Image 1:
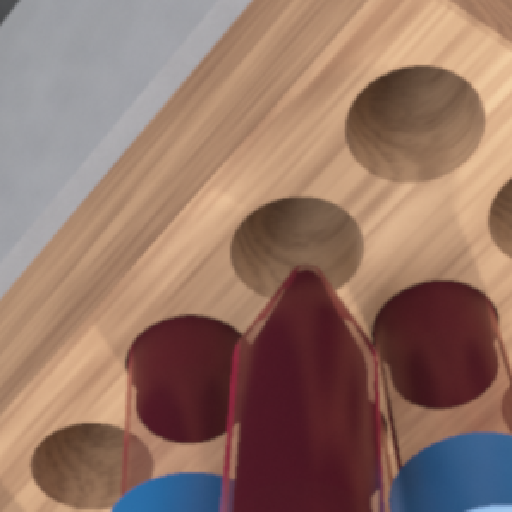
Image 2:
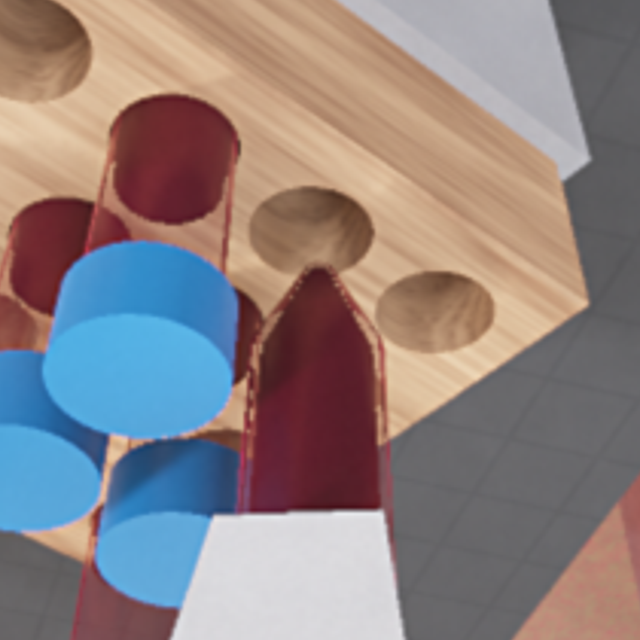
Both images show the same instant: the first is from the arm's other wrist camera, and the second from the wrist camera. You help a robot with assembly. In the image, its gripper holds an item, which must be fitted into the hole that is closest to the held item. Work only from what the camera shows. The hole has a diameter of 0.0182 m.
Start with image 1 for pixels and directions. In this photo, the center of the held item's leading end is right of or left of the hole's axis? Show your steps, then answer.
Tip at [306, 276], hole at [297, 250]
Gap along the axis ≈ 6.9 mm
Pushed straight in, it lands at [302, 243]
Its miss has a component of 6.4 px right
Scale that way ≈ 7.43 px/mm
Offset = 6.4 / 7.43 = 0.9 mm
=> right
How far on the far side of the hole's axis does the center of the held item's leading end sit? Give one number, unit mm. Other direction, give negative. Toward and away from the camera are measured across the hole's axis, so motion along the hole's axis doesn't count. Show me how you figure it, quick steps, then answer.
Image 1: tip at [306, 276], hole at [297, 250]
Image 2: tip at [318, 272], hole at [310, 233]
Let g be the gap along the axis, d the offset away from image 1's camera, and s the offset to the right in image 1
s ≈ 0.9 mm
In image 1 it looks 3.5 mm out along the axis: 0.64 g + 0.77 d = 3.5
In image 2 it looks 1.2 mm across the axis (right is positive): -1.0 d + 0.04 s = 1.2
Solving: g = 6.9 mm, d = -1.2 mm
=> -1.2
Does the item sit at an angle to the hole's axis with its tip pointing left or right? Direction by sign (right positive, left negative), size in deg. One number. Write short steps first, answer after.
Tip at [306, 276]
30 mm back along its center line: [303, 460]
If it were straight, that would be at [327, 457]
The difference has a component of 24.6 px left
At about 9.09 px/mm, that's 24.6 / 9.09 = 2.7 mm
Its back end leans asin(2.7 / 30) = 5° that way, so its tip points right
=> 5
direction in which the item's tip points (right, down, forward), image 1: [0.04, -0.49, 0.87]
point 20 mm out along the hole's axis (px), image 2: [309, 343]
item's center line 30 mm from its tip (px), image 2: [315, 443]
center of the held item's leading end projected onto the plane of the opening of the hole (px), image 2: [319, 237]
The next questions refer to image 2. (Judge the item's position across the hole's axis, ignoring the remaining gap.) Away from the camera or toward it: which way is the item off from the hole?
away
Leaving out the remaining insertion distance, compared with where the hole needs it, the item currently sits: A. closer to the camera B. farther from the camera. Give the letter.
B
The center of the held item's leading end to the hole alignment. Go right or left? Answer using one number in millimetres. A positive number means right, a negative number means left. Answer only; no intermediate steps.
-1.2
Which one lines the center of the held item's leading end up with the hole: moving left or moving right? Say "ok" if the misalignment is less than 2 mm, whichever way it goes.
ok
